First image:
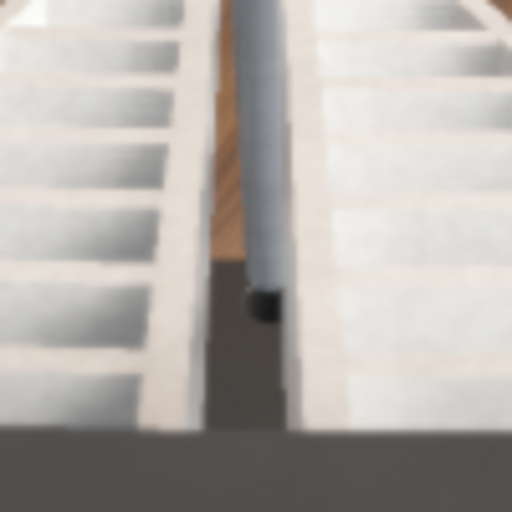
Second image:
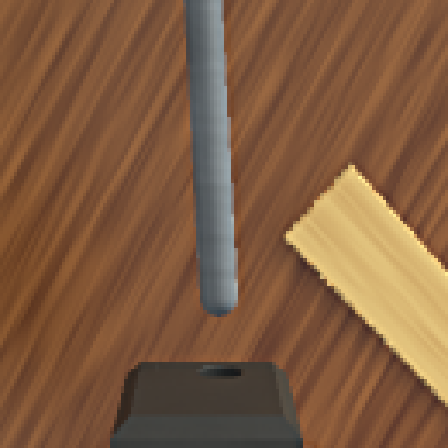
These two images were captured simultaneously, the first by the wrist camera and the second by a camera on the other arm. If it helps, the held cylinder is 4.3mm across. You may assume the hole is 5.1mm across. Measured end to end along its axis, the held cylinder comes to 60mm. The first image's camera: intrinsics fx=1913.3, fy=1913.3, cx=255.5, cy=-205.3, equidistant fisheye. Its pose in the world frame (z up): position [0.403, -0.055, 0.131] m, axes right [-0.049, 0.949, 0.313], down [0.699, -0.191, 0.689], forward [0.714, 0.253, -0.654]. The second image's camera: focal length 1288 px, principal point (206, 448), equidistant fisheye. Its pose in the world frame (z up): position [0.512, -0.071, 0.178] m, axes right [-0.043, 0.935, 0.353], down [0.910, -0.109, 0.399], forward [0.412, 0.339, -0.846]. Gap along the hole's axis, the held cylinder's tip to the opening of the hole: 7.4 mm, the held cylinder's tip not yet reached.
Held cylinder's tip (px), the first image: (269, 284)
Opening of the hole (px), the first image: (271, 301)
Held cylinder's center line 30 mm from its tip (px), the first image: (258, 35)
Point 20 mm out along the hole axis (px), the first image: (275, 170)
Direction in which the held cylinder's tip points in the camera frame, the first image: [0.04, 0.85, 0.53]
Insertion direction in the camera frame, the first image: [-0.01, 0.78, 0.63]
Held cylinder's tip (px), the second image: (219, 315)
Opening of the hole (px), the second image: (220, 371)
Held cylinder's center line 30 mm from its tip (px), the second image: (205, 52)
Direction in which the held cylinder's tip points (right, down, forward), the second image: [0.05, 0.98, 0.19]
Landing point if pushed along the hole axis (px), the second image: (219, 379)
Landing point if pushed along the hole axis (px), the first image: (268, 329)
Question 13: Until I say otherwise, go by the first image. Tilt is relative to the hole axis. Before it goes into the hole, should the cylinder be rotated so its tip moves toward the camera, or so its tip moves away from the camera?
It should be rotated so its tip moves away from the camera.
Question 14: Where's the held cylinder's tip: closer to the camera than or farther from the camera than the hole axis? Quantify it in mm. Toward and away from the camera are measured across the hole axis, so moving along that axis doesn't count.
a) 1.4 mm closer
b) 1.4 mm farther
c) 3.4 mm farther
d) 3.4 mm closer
d
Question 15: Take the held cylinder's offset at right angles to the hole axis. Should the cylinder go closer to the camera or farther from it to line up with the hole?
Farther
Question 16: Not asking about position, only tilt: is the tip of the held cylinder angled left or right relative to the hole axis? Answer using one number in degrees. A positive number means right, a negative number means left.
+3
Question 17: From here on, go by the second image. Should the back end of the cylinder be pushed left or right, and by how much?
Right, 3°
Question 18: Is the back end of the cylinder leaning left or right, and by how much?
Left, 3°
